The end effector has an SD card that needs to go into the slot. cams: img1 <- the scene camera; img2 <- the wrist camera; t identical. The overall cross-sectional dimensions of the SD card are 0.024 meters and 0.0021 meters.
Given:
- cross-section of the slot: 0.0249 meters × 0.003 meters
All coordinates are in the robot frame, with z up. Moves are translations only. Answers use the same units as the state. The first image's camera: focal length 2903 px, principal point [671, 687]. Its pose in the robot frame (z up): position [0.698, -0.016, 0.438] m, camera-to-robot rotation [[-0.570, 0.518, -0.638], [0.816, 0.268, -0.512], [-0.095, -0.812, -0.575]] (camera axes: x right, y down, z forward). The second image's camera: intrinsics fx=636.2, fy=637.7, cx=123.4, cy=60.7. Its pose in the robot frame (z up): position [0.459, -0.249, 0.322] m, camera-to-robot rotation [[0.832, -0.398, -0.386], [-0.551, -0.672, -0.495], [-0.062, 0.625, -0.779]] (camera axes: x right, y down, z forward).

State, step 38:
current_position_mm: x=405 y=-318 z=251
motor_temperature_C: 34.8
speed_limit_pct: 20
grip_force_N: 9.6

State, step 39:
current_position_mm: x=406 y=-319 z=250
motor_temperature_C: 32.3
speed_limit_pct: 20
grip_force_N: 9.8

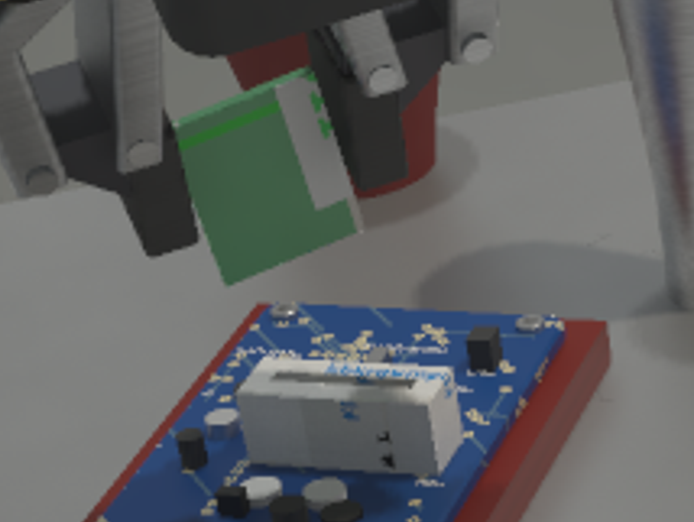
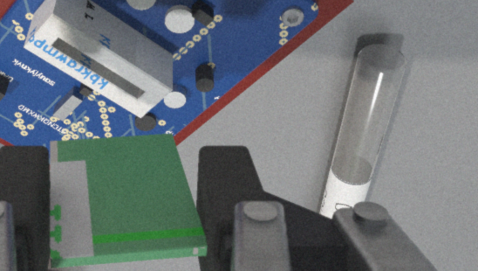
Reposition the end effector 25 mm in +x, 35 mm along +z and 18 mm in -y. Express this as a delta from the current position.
x=25 y=-18 z=35
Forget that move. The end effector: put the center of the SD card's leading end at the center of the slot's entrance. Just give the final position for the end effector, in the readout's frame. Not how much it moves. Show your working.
Now at x=406 y=-319 z=250
Move by x=-6 y=0 z=-25
x: 406 - 6 = 400
y: -319 + 0 = -319
z: 250 - 25 = 225
=> x=400 y=-319 z=225
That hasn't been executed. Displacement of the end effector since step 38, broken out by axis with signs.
x=1 y=-1 z=-1
